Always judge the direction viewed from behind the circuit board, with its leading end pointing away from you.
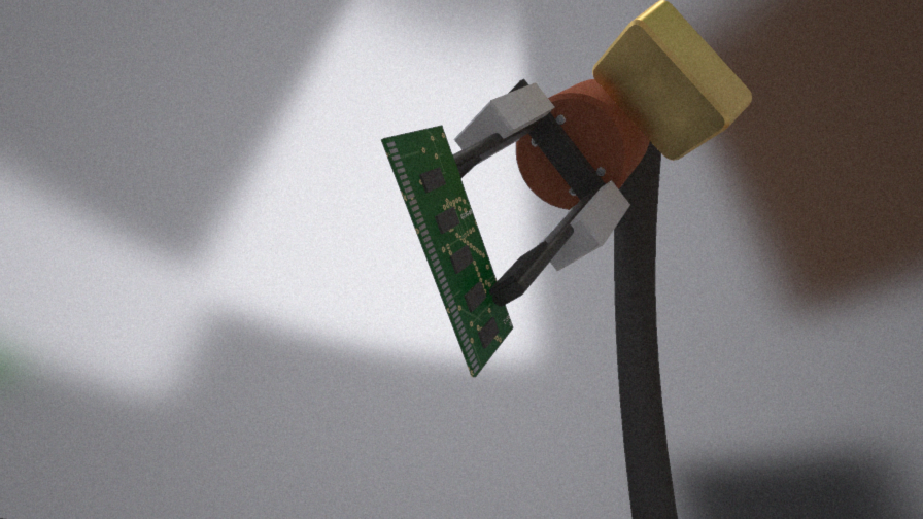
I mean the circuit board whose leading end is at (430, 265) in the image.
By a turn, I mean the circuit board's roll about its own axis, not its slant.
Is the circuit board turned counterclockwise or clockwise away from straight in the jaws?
counterclockwise
